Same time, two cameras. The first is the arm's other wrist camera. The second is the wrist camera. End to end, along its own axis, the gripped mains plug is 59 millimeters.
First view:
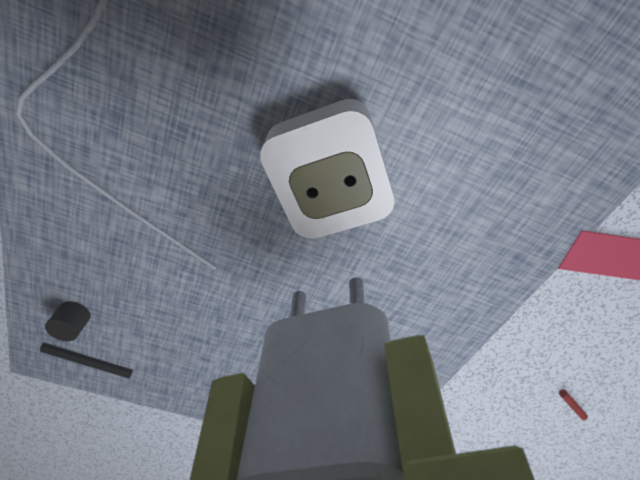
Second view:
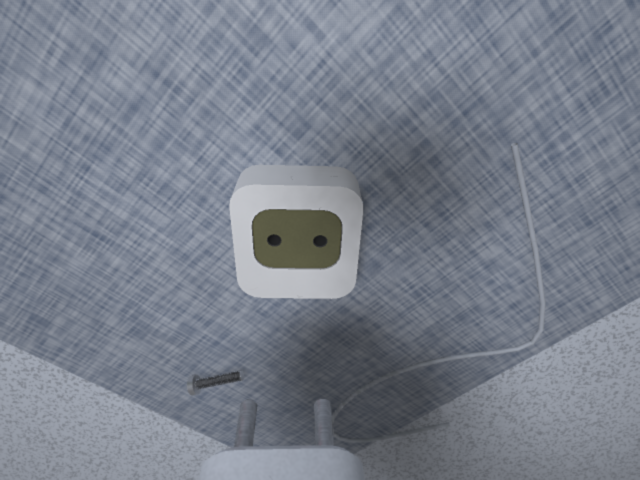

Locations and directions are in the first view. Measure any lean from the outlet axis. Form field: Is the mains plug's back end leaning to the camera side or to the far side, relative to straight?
The back end leans 3° to the far side.

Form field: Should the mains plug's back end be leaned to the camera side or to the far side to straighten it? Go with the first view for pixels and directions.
The back end should be leaned 3° to the camera side.

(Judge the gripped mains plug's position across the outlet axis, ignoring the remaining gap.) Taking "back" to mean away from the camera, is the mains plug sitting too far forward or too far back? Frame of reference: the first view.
too far forward

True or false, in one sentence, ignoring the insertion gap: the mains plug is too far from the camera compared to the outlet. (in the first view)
False, it is not too far from the camera.
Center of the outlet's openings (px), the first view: (331, 187)
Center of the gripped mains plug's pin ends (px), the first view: (327, 288)
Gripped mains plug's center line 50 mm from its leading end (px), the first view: (321, 449)
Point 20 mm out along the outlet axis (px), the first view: (330, 208)
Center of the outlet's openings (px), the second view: (297, 240)
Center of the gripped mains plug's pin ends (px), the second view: (285, 403)
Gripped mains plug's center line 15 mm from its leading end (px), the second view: (283, 460)
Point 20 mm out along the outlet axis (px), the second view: (295, 270)
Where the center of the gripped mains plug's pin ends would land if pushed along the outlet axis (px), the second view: (296, 244)
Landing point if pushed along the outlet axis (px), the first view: (330, 183)

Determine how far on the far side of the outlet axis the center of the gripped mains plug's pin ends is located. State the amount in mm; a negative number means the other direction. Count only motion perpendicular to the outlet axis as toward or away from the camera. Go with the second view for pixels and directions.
1.8

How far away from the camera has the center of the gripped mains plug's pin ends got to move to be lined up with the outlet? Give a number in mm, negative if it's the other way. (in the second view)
-1.8
